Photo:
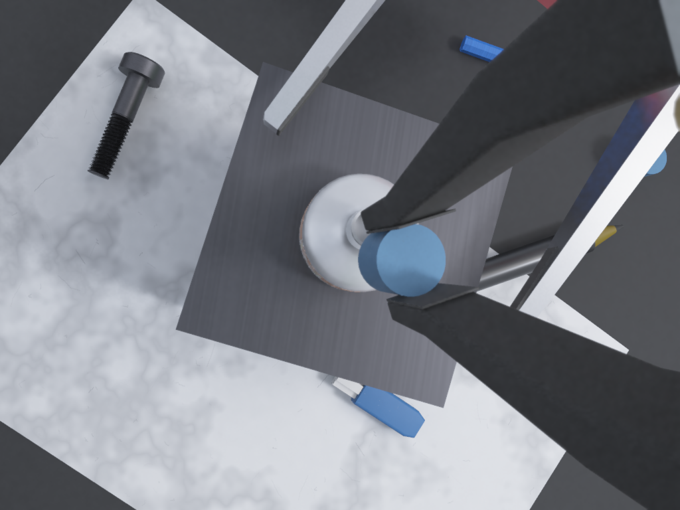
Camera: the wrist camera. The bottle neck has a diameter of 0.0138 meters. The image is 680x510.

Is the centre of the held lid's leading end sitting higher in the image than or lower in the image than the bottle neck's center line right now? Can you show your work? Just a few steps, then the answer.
Leading end at (389, 259), bottle neck at (371, 227)
Gap along the axis ≈ 12.0 mm
Pushed straight on, it lands at (381, 261)
Its miss has a component of 33.4 px down in the image
Scale that way ≈ 3.06 px/mm
Offset = 33.4 / 3.06 = 10.9 mm
Answer: Lower
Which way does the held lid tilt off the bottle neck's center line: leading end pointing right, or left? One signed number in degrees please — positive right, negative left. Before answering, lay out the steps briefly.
Leading end at (389, 259)
20 mm back along its center line: (411, 260)
If it were straight, that would be at (404, 257)
The difference has a component of 6.7 px right
At about 3.55 px/mm, that's 6.7 / 3.55 = 1.9 mm
Its tail end leans asin(1.9 / 20) = 5° that way, so its leading end points left
Answer: -5
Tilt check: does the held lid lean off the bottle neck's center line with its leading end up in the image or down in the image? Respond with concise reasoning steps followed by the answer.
Leading end at (389, 259)
20 mm back along its center line: (411, 260)
If it were straight, that would be at (404, 257)
The difference has a component of 2.9 px down in the image
At about 3.63 px/mm, that's 2.9 / 3.63 = 0.8 mm
Its tail end leans asin(0.8 / 20) = 2° that way, so its leading end points up in the image
Answer: Up
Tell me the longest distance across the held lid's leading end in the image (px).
65 px
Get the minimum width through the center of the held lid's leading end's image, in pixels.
62 px
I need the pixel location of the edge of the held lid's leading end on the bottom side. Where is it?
(389, 292)
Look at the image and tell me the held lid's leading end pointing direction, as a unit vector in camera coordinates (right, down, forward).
[-0.23, 0.01, 0.97]
